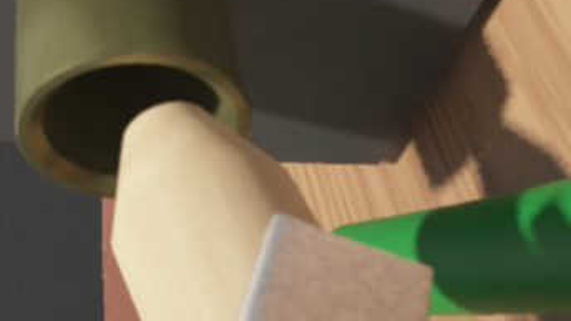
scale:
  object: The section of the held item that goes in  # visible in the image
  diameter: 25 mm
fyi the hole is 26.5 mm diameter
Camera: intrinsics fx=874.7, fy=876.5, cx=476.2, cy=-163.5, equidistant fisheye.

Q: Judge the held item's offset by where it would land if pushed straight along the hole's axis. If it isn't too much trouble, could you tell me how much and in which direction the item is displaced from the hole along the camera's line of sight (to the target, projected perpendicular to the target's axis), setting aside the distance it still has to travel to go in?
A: 2.9 mm toward the camera

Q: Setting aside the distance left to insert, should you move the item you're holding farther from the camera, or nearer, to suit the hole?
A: Farther

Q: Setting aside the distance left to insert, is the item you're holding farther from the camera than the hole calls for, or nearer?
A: Nearer

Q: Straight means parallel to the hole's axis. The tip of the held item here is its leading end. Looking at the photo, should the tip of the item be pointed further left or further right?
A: It should be pointed further right.

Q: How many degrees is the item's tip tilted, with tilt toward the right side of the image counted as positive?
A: -12°

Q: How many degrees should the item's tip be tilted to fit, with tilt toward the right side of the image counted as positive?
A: 12°

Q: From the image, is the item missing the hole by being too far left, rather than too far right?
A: No

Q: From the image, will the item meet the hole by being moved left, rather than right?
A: Yes
